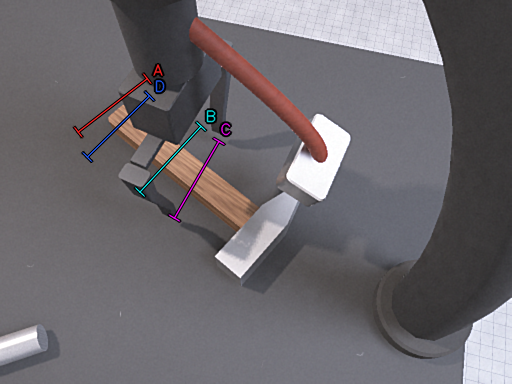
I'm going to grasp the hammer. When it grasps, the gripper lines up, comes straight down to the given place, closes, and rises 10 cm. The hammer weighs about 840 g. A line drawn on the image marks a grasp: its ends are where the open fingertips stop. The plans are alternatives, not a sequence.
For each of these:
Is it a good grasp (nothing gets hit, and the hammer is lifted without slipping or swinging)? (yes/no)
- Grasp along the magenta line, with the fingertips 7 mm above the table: no
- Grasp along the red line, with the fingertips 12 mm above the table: no
